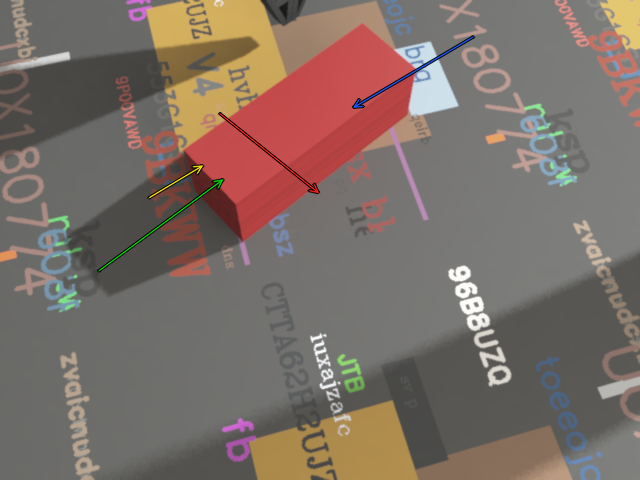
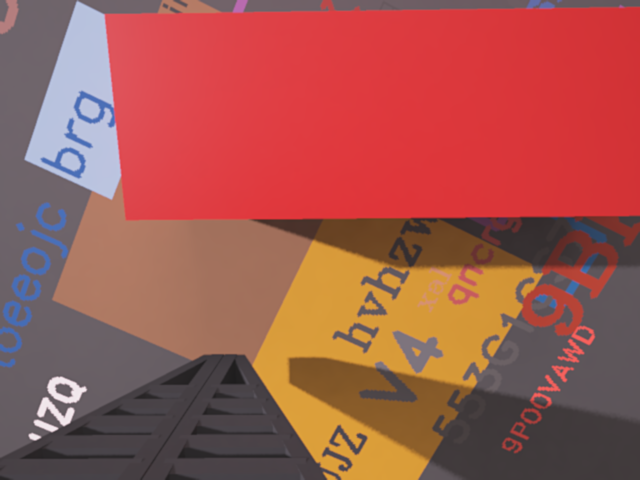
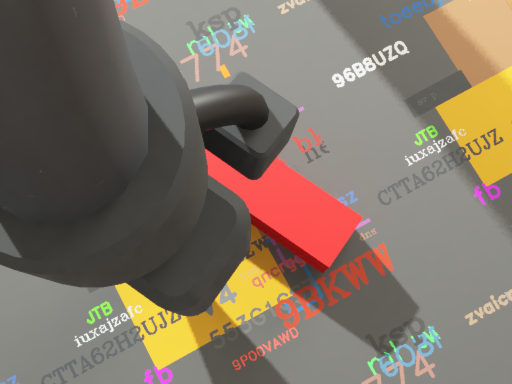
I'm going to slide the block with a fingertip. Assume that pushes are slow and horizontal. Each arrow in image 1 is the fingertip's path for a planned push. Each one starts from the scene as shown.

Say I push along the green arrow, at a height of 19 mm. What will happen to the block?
It slides along with almost no turn.

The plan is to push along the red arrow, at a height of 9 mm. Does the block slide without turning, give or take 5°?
No.
